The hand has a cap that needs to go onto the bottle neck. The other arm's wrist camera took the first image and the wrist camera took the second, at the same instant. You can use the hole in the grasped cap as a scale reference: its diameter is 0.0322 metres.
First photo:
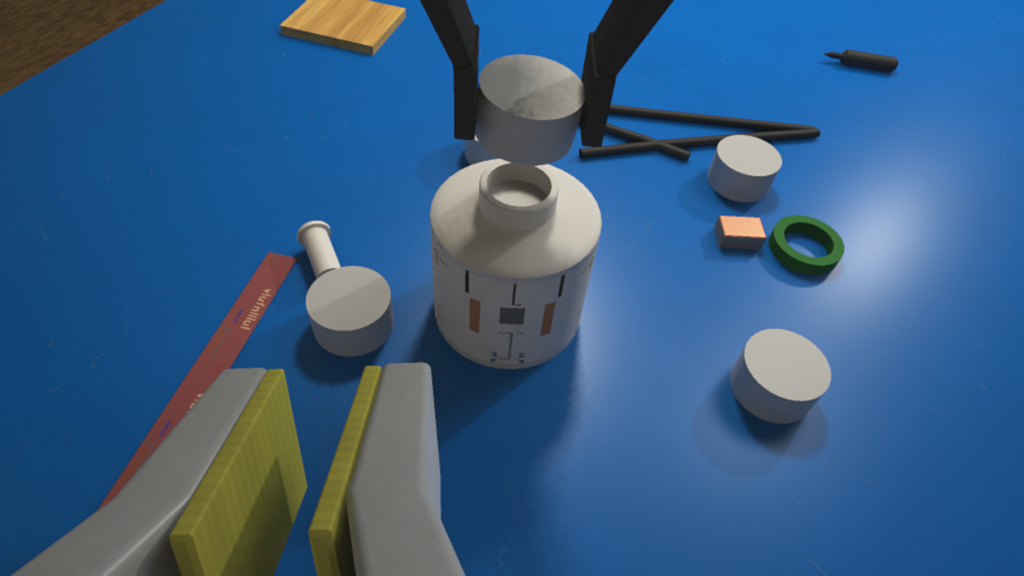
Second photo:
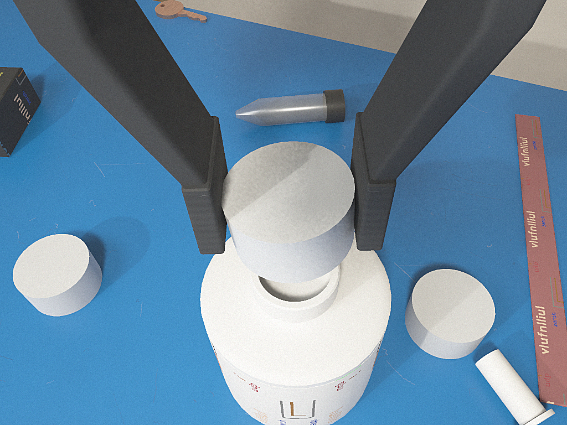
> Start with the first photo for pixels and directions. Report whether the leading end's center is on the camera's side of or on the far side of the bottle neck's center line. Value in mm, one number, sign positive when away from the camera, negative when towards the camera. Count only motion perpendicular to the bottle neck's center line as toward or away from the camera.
1.0
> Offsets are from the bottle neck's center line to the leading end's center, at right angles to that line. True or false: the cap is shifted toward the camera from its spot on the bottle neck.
False
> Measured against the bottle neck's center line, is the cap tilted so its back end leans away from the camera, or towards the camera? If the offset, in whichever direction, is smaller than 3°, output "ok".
ok
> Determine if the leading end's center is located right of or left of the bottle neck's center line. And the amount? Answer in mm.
0.0 mm
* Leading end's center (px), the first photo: (523, 132)
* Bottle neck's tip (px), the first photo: (519, 183)
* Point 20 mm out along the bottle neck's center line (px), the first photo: (523, 142)
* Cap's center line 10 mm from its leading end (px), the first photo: (528, 109)
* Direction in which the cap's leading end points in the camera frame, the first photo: [-0.14, 0.61, 0.78]
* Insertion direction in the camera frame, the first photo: [-0.06, 0.64, 0.77]
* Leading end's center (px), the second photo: (293, 231)
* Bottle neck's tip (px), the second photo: (294, 268)
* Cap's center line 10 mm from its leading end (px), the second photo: (290, 210)
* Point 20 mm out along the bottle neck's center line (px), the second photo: (293, 235)
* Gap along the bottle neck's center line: 23.8 mm
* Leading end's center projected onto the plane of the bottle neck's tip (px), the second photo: (294, 270)
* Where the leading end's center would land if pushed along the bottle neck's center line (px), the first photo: (519, 182)
